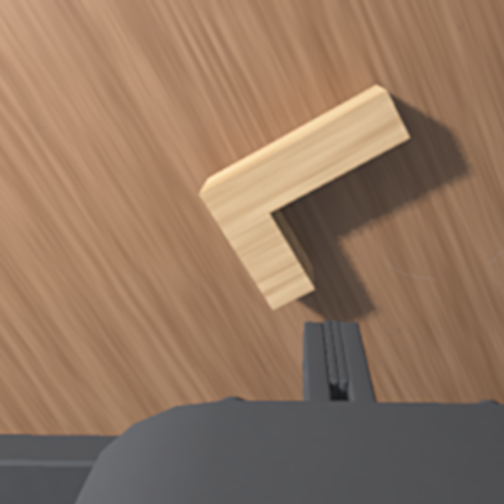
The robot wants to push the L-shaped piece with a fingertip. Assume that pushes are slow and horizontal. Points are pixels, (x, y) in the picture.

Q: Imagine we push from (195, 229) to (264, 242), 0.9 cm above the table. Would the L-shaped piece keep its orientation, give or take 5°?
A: No.
